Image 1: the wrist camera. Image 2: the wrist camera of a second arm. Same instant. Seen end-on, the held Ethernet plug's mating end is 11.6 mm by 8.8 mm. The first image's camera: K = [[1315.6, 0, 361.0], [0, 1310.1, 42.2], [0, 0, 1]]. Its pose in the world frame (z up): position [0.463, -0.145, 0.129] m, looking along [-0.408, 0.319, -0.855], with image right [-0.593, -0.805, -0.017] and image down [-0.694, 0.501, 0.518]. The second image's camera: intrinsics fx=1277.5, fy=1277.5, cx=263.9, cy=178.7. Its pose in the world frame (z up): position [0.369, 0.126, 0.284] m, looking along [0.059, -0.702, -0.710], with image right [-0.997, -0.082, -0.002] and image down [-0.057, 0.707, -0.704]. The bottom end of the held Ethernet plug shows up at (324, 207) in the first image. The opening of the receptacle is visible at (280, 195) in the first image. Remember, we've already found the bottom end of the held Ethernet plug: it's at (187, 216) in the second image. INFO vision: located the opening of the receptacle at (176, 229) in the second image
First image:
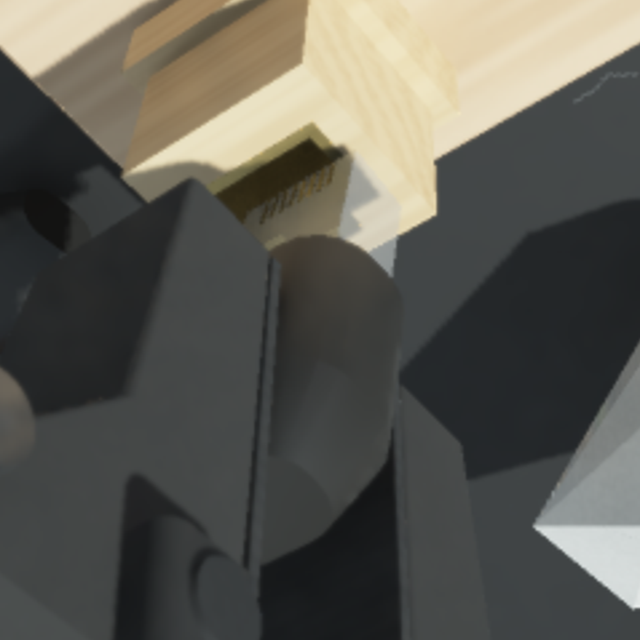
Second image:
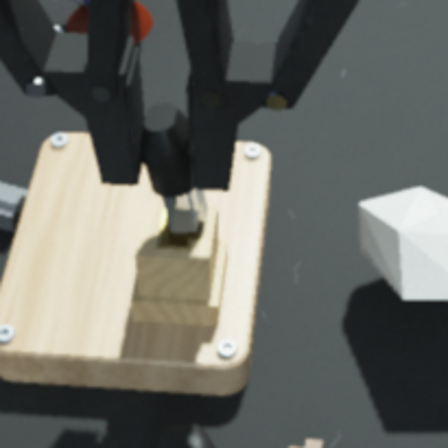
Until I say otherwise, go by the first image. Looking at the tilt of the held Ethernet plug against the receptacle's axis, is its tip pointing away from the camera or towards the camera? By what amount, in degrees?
6 deg away

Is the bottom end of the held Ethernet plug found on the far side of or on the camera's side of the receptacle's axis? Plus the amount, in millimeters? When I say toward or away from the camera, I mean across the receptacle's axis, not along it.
0.4 mm to the camera's side

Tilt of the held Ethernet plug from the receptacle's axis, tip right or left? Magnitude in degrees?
5 deg right

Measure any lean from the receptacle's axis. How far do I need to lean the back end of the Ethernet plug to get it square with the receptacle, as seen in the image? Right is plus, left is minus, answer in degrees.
5°
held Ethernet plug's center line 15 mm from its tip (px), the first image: (299, 313)
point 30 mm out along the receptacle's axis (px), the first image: (249, 468)
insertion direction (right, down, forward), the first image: [0.02, -0.52, 0.86]
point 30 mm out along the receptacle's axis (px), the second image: (170, 146)
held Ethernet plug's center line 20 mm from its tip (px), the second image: (172, 162)
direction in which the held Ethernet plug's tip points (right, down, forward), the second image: [0.14, 0.70, 0.70]
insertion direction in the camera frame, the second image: [0.00, 0.70, 0.71]
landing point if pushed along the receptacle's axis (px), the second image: (187, 220)
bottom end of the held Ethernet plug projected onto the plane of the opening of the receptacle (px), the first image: (325, 195)

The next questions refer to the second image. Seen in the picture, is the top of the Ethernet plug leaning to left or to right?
left

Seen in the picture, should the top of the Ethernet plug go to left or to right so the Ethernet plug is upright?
right
